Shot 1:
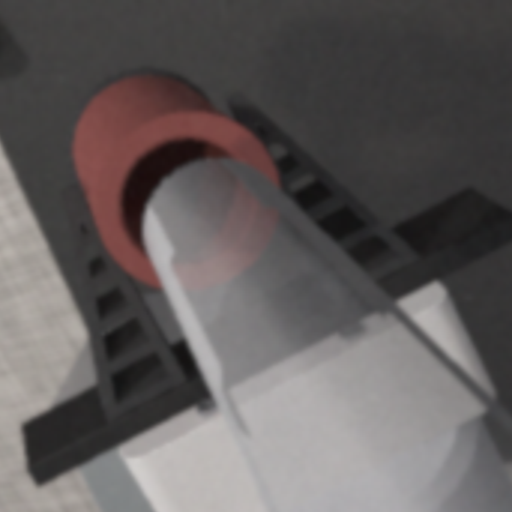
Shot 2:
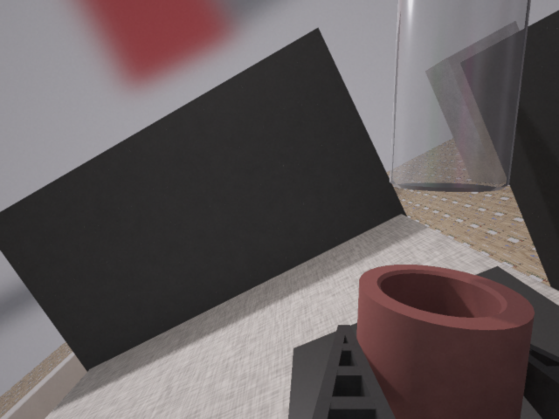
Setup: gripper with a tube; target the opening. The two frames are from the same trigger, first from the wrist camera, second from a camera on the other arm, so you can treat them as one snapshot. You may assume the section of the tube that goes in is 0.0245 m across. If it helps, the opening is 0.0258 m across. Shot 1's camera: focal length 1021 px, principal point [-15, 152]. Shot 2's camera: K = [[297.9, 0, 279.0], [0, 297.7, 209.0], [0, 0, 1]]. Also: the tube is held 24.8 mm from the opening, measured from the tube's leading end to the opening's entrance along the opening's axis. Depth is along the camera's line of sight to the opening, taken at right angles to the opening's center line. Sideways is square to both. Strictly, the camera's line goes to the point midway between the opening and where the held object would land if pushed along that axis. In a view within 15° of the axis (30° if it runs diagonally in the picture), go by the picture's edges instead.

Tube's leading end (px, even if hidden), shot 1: [213, 225]
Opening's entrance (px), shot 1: [187, 203]
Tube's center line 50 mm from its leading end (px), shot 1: [297, 345]
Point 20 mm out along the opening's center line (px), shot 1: [208, 231]
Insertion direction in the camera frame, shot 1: [0.01, -0.20, 0.98]
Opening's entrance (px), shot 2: [436, 289]
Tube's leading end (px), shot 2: [444, 186]
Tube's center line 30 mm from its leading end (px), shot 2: [454, 51]
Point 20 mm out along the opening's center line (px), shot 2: [443, 207]
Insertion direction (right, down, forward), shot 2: [0.00, 0.99, 0.15]
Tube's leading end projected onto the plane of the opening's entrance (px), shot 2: [435, 285]
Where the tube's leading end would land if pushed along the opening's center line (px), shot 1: [187, 191]
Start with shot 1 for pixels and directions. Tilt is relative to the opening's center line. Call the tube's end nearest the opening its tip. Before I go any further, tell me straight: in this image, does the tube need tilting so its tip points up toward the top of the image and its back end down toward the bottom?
No
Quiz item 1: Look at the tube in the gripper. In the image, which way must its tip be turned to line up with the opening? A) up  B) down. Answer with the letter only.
B
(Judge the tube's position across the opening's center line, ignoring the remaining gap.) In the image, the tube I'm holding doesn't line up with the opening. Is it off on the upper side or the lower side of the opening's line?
upper
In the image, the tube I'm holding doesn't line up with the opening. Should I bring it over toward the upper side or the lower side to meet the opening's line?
lower
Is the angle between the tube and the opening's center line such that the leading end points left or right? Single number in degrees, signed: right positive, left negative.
0
